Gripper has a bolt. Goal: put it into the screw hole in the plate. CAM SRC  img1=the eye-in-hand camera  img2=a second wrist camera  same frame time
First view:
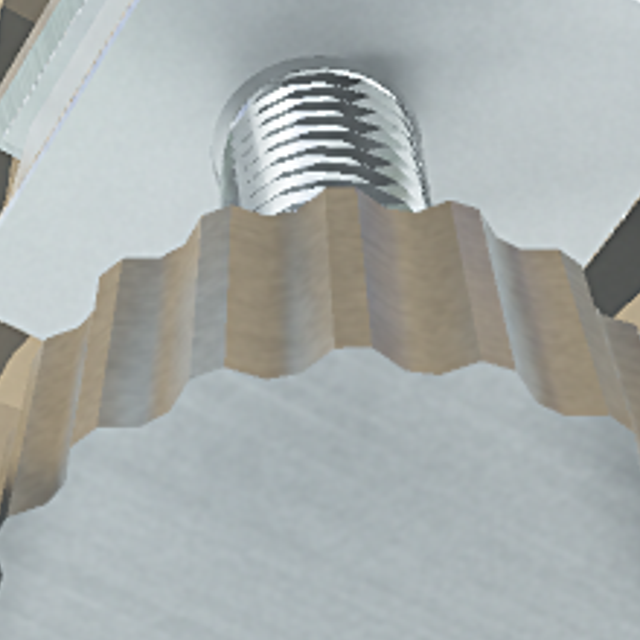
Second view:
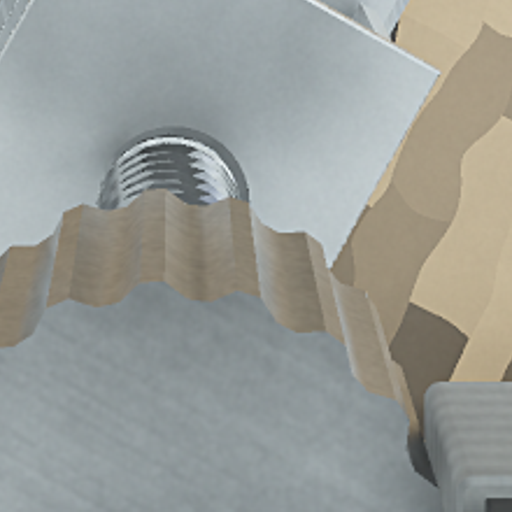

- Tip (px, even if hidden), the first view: [322, 153]
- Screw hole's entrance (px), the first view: [317, 153]
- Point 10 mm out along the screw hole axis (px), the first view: [319, 200]
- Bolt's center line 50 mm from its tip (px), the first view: [340, 453]
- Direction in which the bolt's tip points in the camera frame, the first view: [-0.03, -0.44, 0.90]
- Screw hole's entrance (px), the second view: [173, 202]
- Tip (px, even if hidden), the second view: [169, 204]
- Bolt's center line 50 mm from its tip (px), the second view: [168, 409]
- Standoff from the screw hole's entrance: 0.02 cm
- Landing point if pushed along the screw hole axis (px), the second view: [169, 203]
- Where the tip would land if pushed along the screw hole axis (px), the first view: [322, 152]

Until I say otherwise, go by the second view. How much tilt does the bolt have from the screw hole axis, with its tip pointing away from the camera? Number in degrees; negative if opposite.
0

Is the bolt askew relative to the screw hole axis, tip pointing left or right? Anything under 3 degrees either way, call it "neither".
neither

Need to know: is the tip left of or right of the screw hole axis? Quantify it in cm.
Left, 0.05 cm

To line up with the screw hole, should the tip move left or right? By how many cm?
Right, 0.05 cm

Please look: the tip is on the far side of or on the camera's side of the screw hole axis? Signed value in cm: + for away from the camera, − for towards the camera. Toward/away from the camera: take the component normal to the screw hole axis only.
0.01
